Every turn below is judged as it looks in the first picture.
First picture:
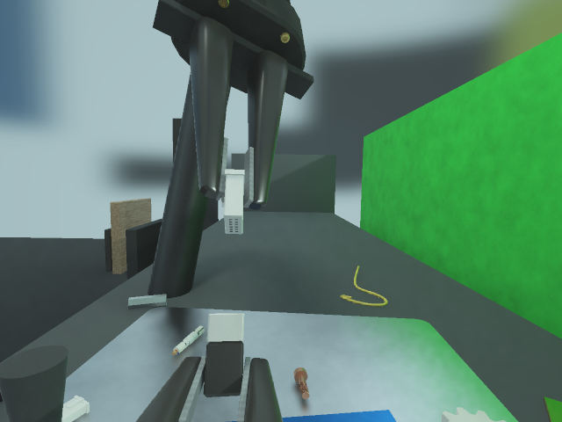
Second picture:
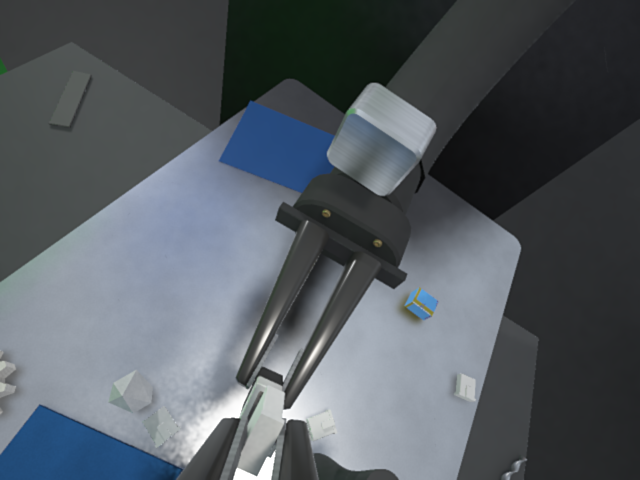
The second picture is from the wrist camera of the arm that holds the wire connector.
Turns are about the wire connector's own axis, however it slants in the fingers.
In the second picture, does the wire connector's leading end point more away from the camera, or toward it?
away

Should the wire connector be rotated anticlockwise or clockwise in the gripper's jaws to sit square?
clockwise
